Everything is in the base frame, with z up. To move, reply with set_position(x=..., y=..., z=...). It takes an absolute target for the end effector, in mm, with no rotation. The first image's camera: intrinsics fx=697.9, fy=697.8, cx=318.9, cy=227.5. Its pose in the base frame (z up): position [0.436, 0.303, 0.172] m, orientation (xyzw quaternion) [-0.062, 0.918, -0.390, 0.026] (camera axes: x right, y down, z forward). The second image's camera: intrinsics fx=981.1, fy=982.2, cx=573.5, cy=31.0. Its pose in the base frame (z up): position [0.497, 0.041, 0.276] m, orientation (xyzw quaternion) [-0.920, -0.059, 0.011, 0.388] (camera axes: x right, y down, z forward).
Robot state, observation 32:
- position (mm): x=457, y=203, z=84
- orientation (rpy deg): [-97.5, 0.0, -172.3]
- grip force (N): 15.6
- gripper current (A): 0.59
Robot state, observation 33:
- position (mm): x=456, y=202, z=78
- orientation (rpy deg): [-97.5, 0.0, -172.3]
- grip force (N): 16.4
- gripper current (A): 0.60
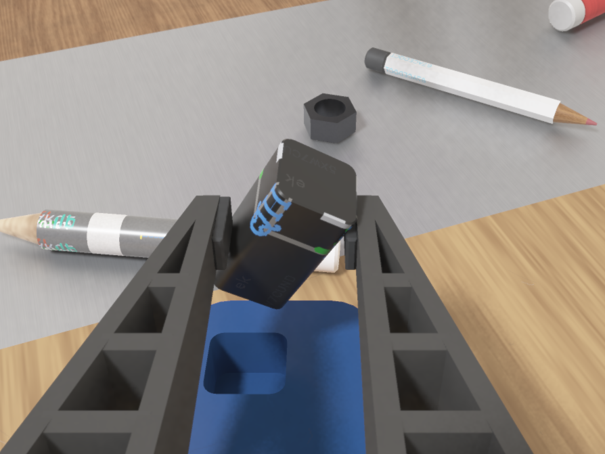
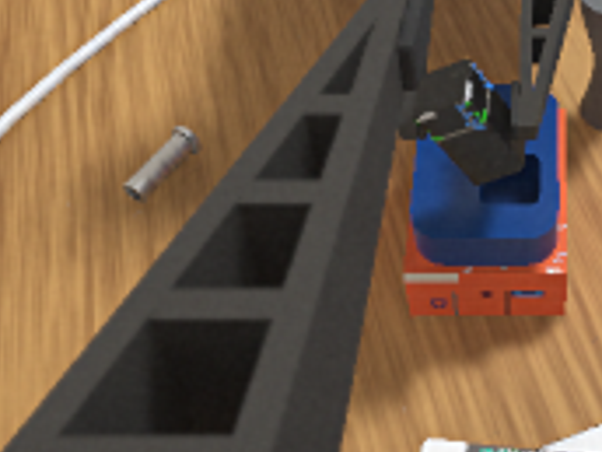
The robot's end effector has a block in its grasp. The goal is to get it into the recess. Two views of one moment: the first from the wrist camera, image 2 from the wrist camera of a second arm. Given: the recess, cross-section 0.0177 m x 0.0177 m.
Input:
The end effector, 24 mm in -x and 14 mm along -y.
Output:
set_position(x=432, y=188, z=78)
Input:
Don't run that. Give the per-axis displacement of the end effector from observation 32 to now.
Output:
x=-1, y=-1, z=-6
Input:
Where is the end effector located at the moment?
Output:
x=456, y=202, z=78
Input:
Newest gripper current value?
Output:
0.60 A
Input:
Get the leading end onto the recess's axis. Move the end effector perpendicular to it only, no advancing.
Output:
set_position(x=457, y=208, z=79)
